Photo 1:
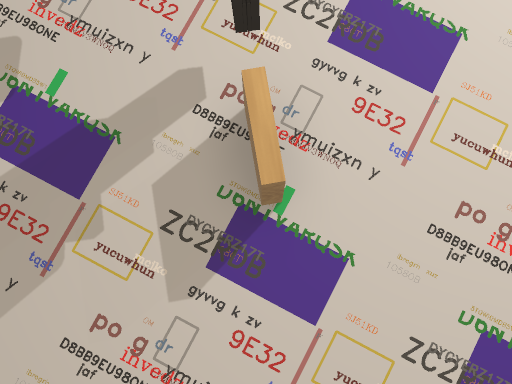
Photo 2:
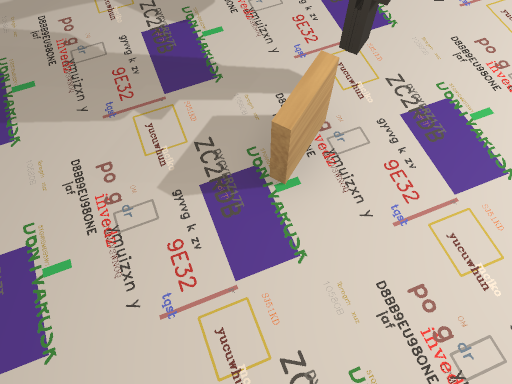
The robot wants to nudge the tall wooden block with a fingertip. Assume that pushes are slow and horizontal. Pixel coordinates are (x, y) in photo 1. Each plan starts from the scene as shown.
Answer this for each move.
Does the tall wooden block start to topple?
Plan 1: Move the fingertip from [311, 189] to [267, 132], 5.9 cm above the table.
Yes.
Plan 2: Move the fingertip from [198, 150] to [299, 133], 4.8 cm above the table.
Yes.
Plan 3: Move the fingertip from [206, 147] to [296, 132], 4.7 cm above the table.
Yes.
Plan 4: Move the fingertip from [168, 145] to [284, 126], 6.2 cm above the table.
Yes.
